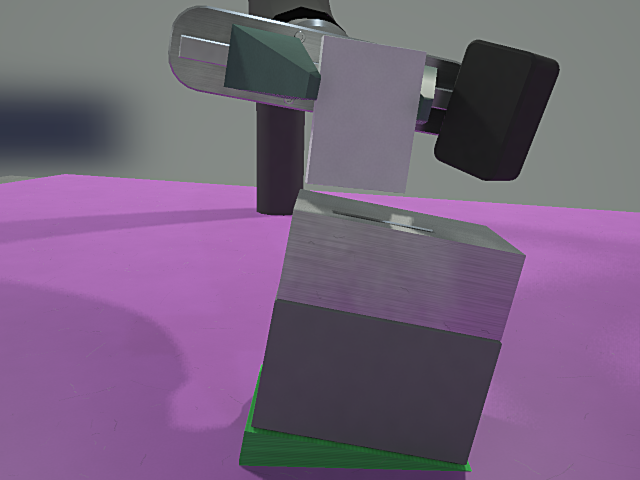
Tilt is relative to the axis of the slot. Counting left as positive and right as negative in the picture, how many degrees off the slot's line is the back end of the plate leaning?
4°

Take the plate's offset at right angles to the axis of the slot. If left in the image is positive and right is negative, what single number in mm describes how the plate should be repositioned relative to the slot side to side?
-12 mm

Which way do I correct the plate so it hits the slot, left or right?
right
